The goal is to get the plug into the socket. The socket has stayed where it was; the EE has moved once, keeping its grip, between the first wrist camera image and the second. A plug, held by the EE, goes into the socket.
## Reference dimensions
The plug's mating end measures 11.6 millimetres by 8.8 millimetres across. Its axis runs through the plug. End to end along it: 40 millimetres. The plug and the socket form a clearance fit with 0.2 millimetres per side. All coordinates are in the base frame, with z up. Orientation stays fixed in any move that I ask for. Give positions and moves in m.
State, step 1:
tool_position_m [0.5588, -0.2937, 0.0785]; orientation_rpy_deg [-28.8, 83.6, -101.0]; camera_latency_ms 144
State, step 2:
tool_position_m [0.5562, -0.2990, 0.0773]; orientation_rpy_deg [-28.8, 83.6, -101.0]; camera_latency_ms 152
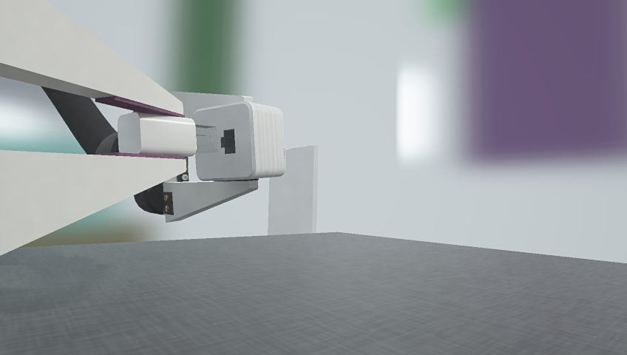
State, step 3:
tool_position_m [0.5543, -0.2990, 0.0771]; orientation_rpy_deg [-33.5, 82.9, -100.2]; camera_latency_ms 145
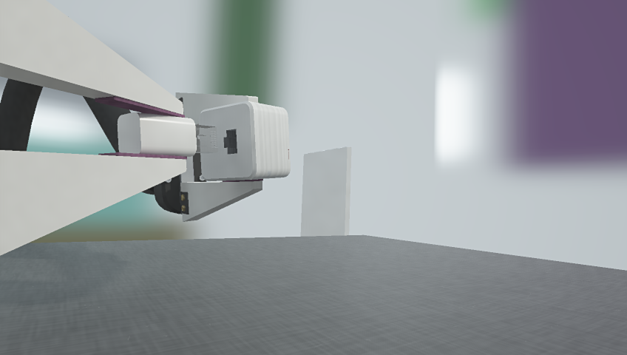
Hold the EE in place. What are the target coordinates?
[0.5543, -0.2990, 0.0771]

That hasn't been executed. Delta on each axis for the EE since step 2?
[-0.0019, 0.0000, -0.0002]

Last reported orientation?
[-33.5, 82.9, -100.2]
